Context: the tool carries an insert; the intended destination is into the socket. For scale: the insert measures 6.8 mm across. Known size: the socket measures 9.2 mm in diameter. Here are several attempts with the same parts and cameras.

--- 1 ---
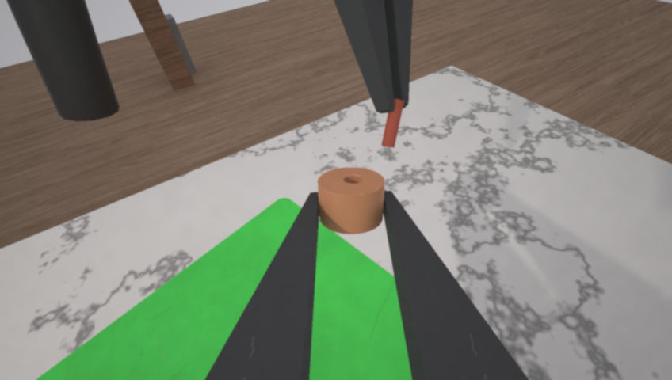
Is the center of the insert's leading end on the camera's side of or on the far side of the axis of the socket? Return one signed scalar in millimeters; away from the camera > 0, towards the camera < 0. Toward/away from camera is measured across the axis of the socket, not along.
21.2
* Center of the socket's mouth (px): (353, 178)
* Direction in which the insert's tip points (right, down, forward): [-0.19, 0.98, 0.11]

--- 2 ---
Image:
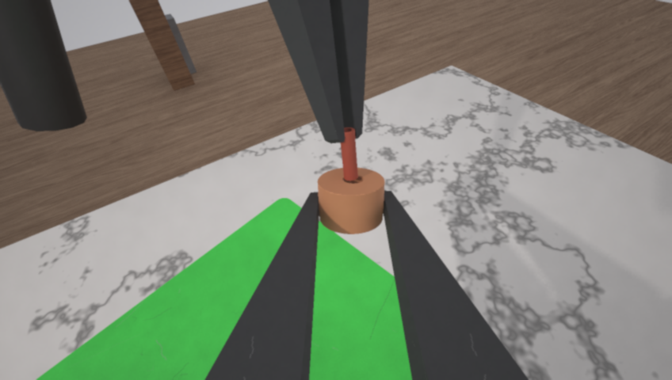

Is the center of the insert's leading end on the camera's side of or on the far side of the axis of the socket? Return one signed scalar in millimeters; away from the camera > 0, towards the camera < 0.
0.9
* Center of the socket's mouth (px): (353, 178)
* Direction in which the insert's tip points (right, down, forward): [0.10, 0.84, 0.53]

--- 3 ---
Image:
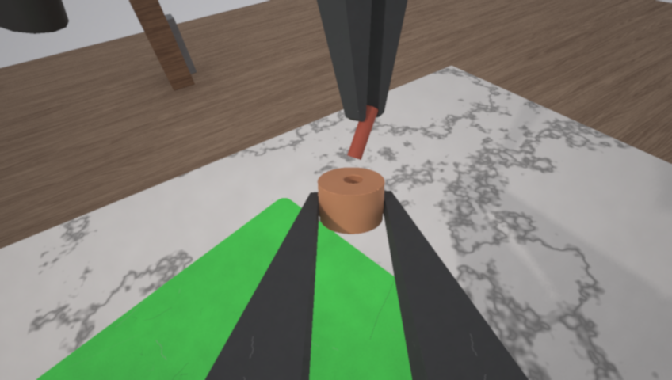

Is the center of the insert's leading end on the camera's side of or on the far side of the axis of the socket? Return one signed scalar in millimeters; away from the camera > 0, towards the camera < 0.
-0.3
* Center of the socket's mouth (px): (353, 178)
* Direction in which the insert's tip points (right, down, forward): [-0.32, 0.94, 0.09]

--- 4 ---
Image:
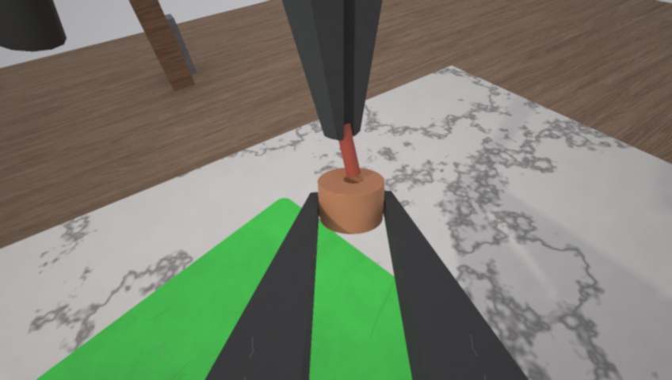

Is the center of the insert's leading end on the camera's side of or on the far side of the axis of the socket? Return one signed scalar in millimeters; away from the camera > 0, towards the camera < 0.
0.1
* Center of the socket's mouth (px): (353, 178)
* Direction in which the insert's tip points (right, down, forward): [0.23, 0.95, 0.23]

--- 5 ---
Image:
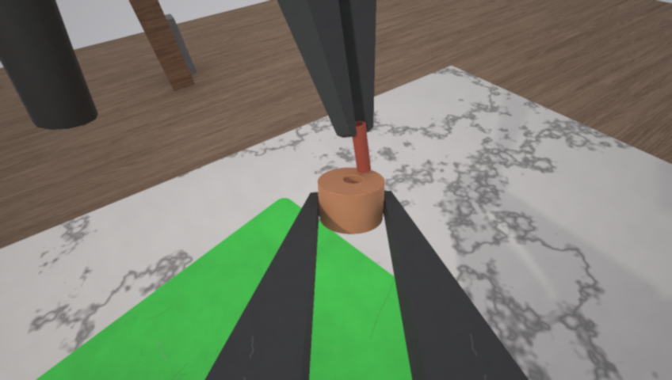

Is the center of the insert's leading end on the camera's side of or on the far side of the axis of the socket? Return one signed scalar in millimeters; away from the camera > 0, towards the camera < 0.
5.7
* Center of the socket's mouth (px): (353, 178)
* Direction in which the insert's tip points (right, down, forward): [0.16, 0.81, 0.57]

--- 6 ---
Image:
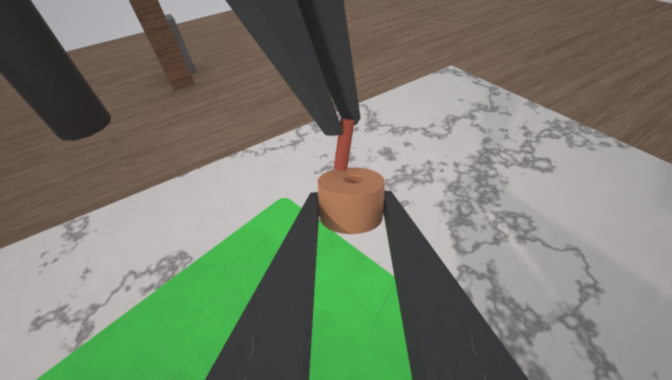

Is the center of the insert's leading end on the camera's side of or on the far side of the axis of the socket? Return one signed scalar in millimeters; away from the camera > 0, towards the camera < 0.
6.0
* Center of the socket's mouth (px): (353, 178)
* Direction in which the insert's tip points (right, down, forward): [-0.14, 0.94, 0.31]
